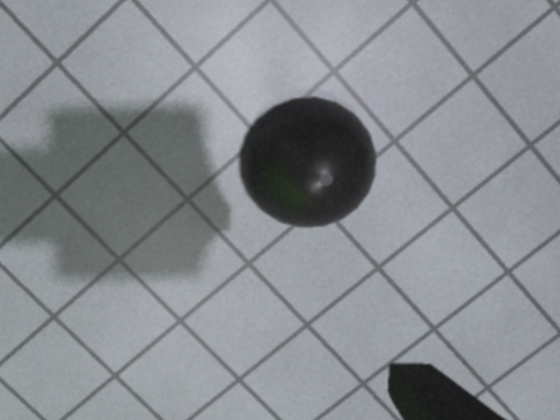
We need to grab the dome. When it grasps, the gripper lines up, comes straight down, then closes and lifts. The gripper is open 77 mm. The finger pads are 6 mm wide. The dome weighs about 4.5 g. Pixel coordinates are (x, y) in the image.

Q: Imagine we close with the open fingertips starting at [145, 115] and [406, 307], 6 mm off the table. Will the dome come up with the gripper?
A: No
